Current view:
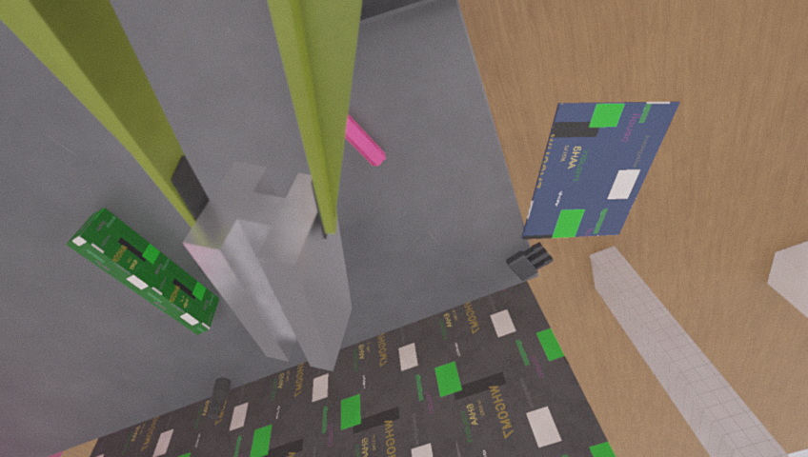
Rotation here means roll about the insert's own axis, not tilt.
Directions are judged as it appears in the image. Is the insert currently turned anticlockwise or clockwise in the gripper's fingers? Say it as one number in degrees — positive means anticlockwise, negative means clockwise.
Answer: -12
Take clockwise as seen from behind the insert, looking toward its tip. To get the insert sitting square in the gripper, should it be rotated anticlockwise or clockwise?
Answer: anticlockwise
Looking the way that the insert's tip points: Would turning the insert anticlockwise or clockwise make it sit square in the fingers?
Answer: anticlockwise
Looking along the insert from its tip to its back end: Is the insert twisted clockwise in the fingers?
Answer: no
